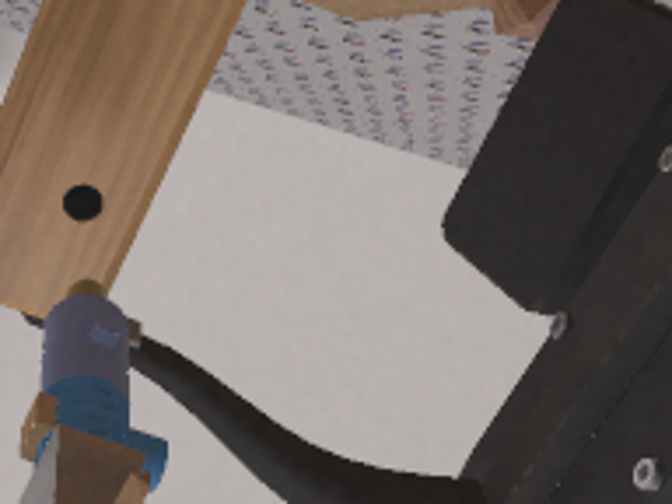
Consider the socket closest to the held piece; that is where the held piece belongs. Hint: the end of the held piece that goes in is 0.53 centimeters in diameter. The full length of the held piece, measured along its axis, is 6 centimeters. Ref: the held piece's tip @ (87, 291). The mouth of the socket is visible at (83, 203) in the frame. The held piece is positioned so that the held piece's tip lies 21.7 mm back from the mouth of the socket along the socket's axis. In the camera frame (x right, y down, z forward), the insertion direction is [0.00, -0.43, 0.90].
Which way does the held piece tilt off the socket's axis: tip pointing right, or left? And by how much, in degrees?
right, 2.2°
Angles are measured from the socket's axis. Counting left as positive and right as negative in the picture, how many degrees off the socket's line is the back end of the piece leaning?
2.2°
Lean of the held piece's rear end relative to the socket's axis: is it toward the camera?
no
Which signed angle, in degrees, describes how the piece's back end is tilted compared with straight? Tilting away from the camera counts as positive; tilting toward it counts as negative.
+2.7°
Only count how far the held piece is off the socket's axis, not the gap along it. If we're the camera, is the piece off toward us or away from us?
away from us
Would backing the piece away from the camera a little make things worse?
Yes
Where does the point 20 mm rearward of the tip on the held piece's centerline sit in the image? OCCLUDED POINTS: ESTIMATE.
(84, 385)
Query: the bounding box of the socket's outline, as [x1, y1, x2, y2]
[64, 186, 102, 220]
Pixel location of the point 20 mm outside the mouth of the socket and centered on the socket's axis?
(85, 269)
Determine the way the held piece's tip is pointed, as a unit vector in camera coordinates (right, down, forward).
[0.04, -0.47, 0.88]
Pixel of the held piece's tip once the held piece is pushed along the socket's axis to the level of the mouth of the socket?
(84, 217)
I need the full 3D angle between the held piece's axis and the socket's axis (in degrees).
3.5°
